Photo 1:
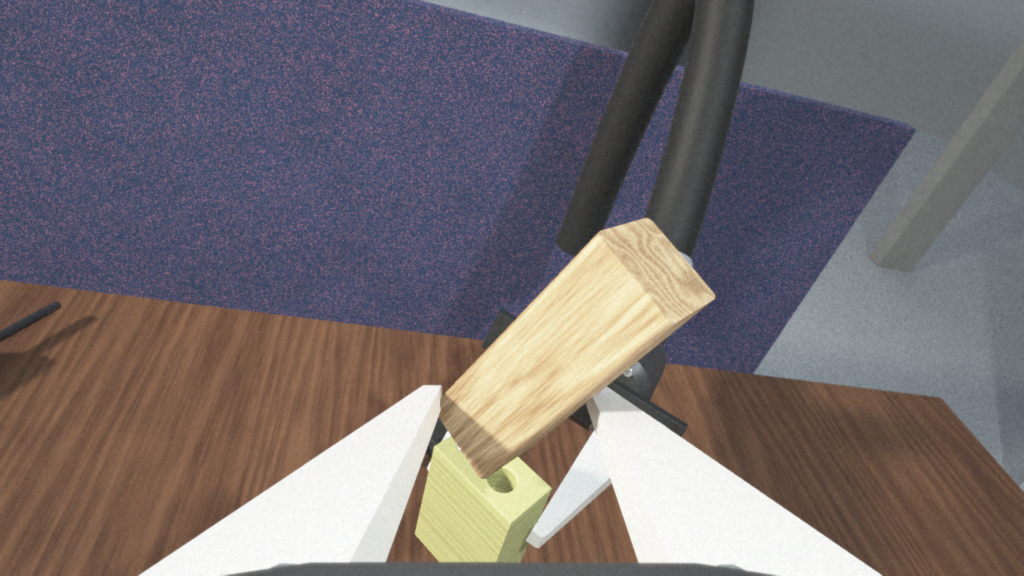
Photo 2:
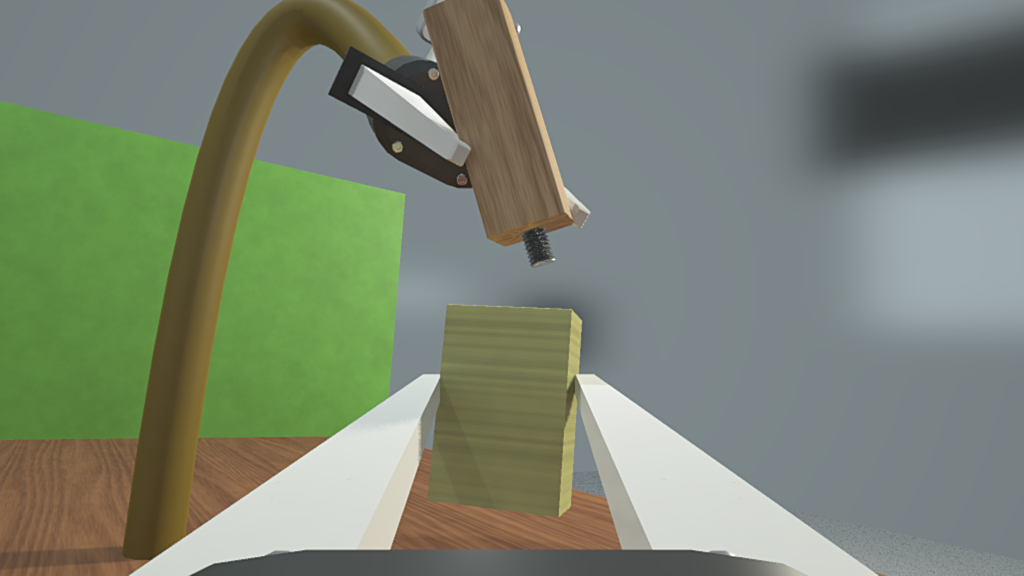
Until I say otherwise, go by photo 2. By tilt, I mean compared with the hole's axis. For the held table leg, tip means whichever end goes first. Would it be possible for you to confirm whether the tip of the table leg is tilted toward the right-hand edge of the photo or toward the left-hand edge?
It is tilted toward the right-hand edge.
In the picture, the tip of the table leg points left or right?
right
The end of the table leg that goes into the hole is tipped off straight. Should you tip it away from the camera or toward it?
toward
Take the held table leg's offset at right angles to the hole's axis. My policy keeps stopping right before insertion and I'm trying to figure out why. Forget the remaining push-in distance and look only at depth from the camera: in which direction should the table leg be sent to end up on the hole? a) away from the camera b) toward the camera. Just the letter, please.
b
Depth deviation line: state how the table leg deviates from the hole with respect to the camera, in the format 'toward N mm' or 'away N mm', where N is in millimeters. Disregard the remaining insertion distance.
away 8 mm
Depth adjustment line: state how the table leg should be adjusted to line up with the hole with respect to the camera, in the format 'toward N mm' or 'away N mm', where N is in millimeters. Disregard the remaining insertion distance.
toward 8 mm
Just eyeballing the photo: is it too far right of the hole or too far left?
It's too far right.
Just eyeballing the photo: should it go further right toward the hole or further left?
It should go further left.
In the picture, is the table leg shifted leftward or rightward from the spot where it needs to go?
It's shifted rightward.
